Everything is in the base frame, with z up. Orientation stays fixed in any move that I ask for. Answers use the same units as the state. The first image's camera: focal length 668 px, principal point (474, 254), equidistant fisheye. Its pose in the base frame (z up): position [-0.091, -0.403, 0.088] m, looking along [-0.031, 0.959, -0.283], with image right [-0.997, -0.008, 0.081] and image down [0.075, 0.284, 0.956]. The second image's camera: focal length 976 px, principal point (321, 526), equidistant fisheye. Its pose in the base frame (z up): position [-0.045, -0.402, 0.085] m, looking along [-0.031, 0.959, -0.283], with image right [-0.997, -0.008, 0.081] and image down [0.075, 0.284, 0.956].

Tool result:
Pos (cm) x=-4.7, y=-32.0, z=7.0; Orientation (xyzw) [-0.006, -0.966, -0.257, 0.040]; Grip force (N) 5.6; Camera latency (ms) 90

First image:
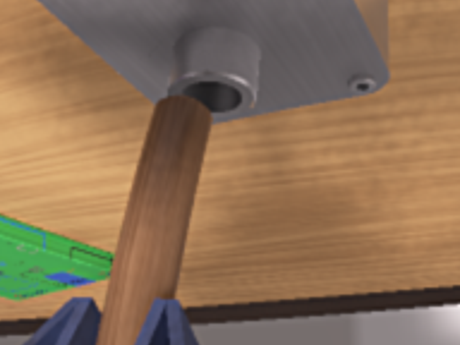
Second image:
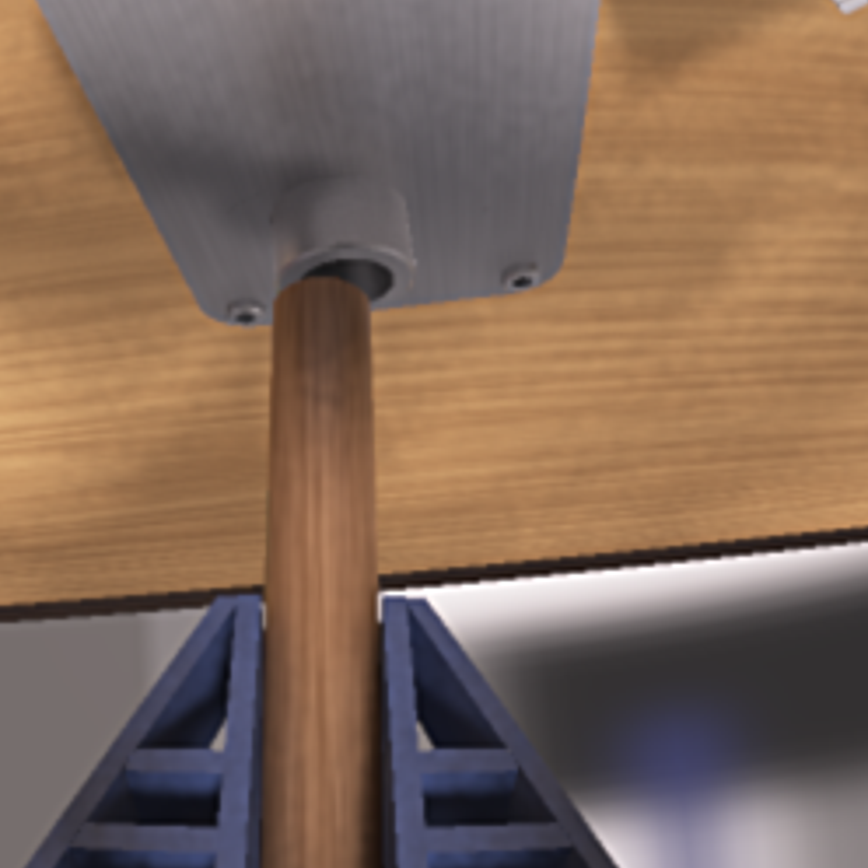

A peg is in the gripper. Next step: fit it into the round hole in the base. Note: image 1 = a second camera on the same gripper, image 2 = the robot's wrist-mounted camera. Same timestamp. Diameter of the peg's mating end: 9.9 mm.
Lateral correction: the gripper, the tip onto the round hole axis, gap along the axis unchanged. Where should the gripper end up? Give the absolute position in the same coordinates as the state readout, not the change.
x=-5.0, y=-31.6, z=7.0

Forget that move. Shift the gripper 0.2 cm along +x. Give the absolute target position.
x=-4.5, y=-32.0, z=7.0
